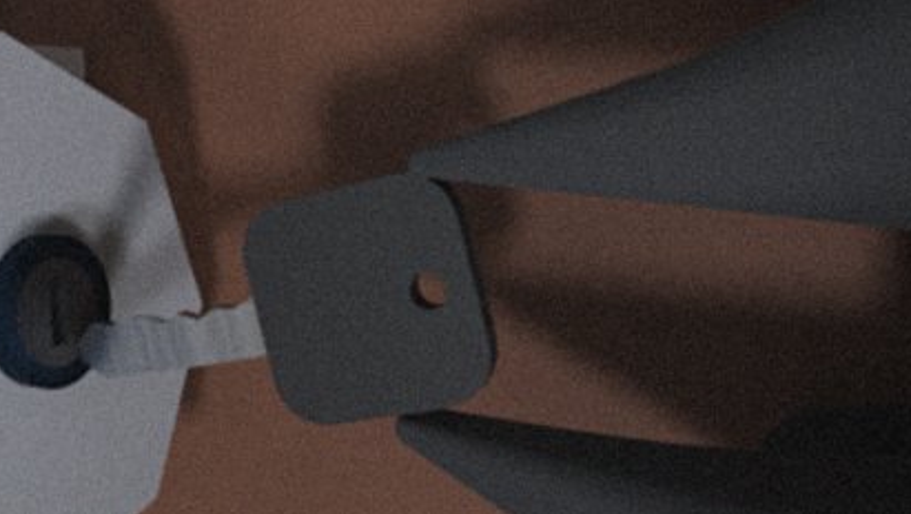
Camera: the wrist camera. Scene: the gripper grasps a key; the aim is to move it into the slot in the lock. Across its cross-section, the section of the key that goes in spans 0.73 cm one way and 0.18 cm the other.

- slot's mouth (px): (58, 312)
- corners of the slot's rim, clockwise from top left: (49, 280), (64, 278), (66, 343), (51, 346)
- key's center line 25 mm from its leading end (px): (261, 321)
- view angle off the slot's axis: 46°
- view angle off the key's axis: 51°
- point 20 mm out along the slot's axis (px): (190, 323)
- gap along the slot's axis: 0.4 mm
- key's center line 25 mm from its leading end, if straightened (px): (253, 367)
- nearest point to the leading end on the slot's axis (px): (60, 312)
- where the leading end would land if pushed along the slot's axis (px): (81, 350)
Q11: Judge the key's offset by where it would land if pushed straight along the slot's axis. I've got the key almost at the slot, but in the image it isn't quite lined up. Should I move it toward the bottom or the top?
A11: top
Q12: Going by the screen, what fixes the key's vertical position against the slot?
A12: Bring it higher
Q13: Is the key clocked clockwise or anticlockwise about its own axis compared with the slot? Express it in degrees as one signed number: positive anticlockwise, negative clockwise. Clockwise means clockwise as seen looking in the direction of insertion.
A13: 7
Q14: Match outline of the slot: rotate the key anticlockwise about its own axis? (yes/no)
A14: no
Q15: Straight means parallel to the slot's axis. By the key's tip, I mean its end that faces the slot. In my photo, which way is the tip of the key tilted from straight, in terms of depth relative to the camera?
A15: Toward the camera
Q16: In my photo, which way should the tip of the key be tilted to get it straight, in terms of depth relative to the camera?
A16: Away from the camera
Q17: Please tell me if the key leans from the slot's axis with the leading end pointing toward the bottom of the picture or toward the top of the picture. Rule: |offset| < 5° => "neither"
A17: down
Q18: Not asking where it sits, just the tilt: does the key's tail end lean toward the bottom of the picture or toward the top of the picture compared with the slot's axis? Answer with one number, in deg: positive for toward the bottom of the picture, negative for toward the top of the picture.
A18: -12
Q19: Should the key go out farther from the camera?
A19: No
